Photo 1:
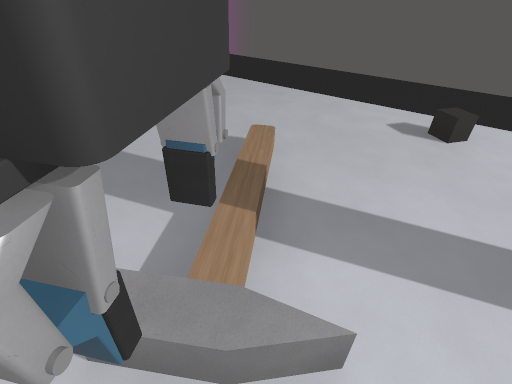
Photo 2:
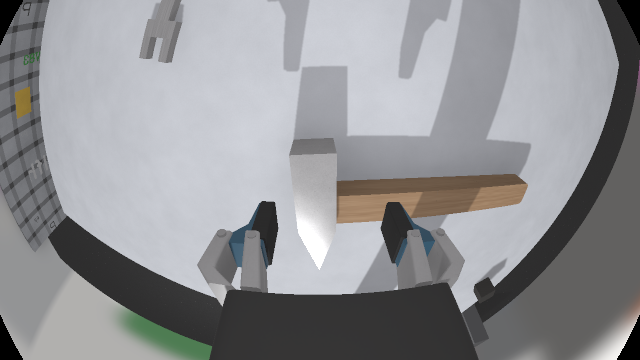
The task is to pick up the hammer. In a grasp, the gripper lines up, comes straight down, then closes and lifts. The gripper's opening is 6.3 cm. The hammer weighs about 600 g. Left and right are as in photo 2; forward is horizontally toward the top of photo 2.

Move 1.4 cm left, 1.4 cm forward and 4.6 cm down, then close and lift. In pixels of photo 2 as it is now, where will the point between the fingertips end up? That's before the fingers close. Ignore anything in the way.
(308, 161)

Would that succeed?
Yes
